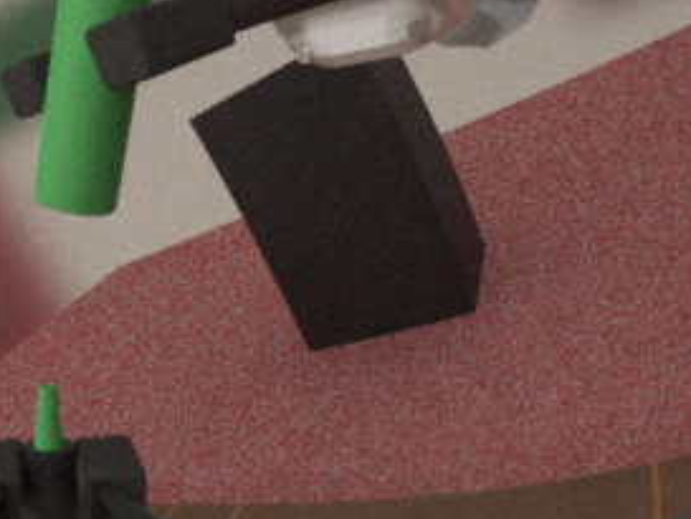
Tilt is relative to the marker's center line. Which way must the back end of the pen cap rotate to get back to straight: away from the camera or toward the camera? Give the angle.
Away from the camera, 17°
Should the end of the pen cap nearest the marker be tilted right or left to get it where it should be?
right
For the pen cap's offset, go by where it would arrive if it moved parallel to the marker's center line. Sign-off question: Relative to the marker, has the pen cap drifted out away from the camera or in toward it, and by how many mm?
Out away from the camera, 3 mm
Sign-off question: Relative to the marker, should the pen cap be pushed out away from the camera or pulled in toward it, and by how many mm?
In toward the camera, 3 mm
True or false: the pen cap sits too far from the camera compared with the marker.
True
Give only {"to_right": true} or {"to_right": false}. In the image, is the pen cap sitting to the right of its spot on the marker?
{"to_right": true}
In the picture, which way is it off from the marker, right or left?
right
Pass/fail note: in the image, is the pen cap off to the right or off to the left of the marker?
Off to the right
